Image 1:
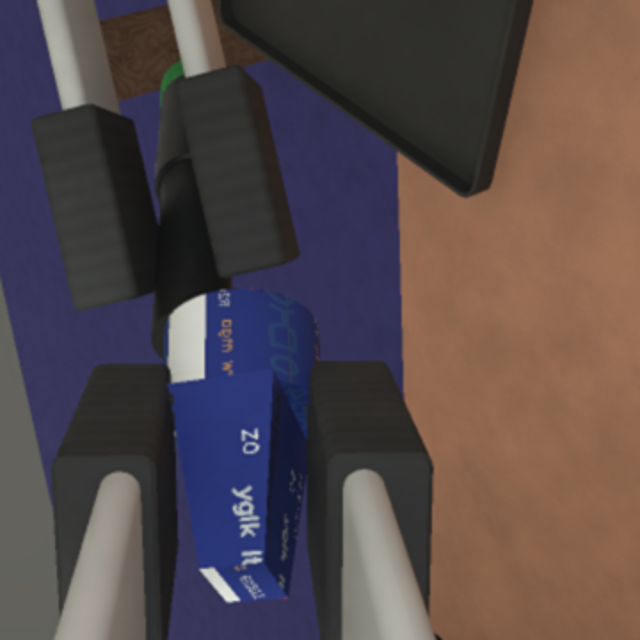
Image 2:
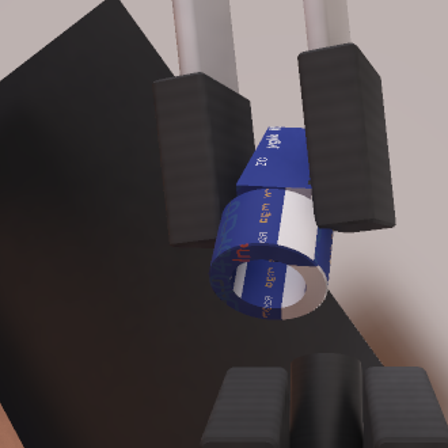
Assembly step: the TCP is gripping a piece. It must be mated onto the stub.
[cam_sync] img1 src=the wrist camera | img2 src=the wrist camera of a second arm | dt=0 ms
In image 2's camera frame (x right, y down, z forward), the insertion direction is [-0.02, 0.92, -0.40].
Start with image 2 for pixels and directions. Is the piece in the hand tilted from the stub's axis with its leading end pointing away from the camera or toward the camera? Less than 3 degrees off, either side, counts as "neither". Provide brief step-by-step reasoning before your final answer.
Leading end at x=267, y=284
30 mm back along its center line: x=286, y=164
If it were straight, that would be at x=272, y=136
The difference has a component of 23.0 px away from the camera
At about 3.05 px/mm, that's 23.0 / 3.05 = 7.5 mm
Its tail end leans asin(7.5 / 30) = 14° that way, so its leading end points toward the camera
Answer: toward
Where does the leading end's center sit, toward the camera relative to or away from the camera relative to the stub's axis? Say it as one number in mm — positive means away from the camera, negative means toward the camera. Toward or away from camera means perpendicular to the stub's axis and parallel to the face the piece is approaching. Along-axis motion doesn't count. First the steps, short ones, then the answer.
Image 2: leading end at x=267, y=284, stub at x=325, y=364
Image 1: leading end at x=241, y=331, stub at x=192, y=339
Let g be the gap along the axis, d the offset away from image 2's camera, and s the offset to the right in image 2
s ≈ -10.0 mm
In image 2 it looks 13.4 mm out along the axis: 0.95 g - 0.32 d - 0.01 s = 13.4
In image 1 it looks -1.2 mm out along the axis: 0.68 g + 0.69 d + 0.25 s = -1.2
Solving: g = 11.0 mm, d = -8.9 mm
Answer: -8.9
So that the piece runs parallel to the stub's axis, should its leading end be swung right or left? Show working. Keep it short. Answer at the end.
Leading end at x=267, y=284
30 mm back along its center line: x=286, y=164
If it were straight, that would be at x=272, y=136
The difference has a component of 14.0 px right
At about 5.32 px/mm, that's 14.0 / 5.32 = 2.6 mm
Its tail end leans asin(2.6 / 30) = 5° that way, so its leading end points left
Answer: right
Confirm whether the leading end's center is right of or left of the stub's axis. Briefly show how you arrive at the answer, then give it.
Leading end at x=267, y=284, stub at x=325, y=364
Gap along the axis ≈ 11.1 mm
Pushed straight on, it lands at x=266, y=346
Its miss has a component of 59.8 px left
Scale that way ≈ 5.95 px/mm
Offset = 59.8 / 5.95 = 10.1 mm
Answer: left
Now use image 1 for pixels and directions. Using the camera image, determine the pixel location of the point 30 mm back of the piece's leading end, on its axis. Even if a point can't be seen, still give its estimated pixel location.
x=244, y=552
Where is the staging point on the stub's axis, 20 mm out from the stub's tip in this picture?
x=190, y=441
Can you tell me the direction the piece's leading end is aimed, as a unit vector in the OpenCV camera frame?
[0.00, -0.81, 0.59]
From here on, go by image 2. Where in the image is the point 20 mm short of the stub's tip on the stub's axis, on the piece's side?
x=325, y=261
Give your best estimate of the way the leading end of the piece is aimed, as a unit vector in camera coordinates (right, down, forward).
[-0.11, 0.78, -0.61]
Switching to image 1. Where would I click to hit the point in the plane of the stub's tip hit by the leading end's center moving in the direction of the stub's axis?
x=239, y=278
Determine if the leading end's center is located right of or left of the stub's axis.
right
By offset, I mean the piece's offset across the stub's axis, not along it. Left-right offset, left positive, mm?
-6.8 mm
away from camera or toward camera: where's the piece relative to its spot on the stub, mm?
toward camera, 11.5 mm
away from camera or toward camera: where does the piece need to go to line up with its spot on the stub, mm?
away from camera, 11.5 mm
